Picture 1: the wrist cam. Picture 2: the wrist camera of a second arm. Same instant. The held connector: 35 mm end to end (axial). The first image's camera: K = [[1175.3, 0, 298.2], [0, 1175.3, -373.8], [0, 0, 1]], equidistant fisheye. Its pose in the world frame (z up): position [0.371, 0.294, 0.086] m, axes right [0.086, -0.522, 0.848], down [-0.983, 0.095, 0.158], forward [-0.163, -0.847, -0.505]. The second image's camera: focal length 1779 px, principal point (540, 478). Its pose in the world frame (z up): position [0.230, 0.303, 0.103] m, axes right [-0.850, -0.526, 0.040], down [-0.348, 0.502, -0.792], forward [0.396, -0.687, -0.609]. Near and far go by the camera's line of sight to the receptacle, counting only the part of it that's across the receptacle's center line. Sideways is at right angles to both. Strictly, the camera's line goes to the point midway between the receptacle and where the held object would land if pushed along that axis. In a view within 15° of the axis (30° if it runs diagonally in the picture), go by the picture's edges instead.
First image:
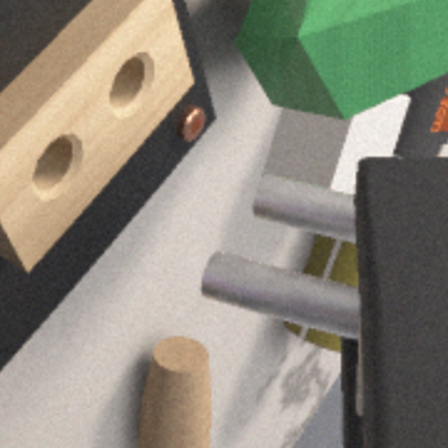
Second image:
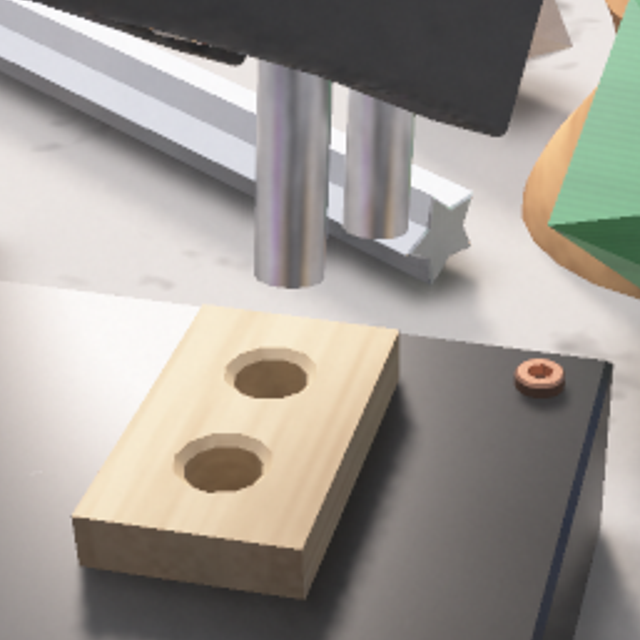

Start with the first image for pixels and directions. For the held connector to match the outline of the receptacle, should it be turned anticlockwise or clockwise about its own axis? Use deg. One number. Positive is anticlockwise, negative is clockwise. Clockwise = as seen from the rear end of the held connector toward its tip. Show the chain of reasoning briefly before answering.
Across its tip, its midline runs from (201, 289) to (270, 182)
Matched to the receptacle, that would run from (203, 302) to (269, 168)
So it's rolled about 15° clockwise
Answer: 15
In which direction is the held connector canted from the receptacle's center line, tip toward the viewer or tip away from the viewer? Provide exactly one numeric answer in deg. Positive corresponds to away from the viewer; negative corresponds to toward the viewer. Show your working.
If it were straight, the held connector would be seen about 66° from end-on
It's seen about 72° from end-on
Its rear end leans 72 - 66 = 6° away from the viewer, so its tip points toward the viewer
Answer: -6
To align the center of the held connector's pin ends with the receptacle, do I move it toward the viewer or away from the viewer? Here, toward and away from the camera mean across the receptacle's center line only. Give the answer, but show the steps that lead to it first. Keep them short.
The first image: tip at (237, 233), receptacle at (96, 125)
The second image: tip at (334, 251), receptacle at (247, 415)
Let g be the gap along the axis, d the offset away from the first image's camera, and s the offset downward in the first image
s ≈ 3.6 mm
In the first image it looks 16.7 mm out along the axis: 0.85 g + 0.53 d - 0.01 s = 16.7
In the second image it looks 6.8 mm across the axis (right is positive): 0.99 d + 0.1 s = 6.8
Solving: g = 15.6 mm, d = 6.5 mm
Answer: toward
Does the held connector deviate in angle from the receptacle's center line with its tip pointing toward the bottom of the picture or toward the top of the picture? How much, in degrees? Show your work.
Tip at (237, 233)
10 mm back along its center line: (336, 259)
If it were straight, that would be at (328, 274)
The difference has a component of 16.9 px toward the top of the picture
At about 10.44 px/mm, that's 16.9 / 10.44 = 1.6 mm
Its rear end leans asin(1.6 / 10) = 9° that way, so its tip points toward the bottom of the picture
Answer: down, 9 deg
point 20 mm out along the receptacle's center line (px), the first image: (267, 206)
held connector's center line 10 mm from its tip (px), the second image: (339, 111)
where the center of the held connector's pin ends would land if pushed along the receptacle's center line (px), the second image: (340, 431)
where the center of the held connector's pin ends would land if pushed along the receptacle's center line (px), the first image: (110, 171)
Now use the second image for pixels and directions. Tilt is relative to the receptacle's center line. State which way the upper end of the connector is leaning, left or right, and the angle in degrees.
Right, 4 degrees
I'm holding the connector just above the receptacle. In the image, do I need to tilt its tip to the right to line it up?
Yes
